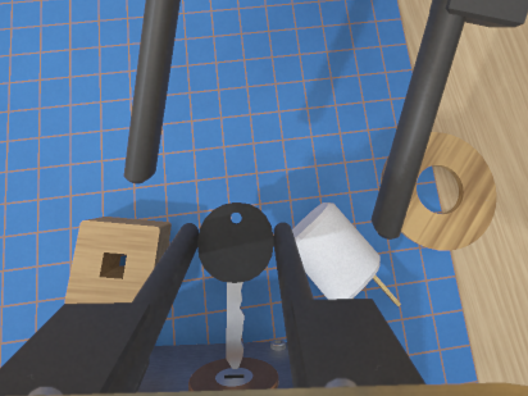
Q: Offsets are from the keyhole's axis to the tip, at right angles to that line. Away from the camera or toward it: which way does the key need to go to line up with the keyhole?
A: toward
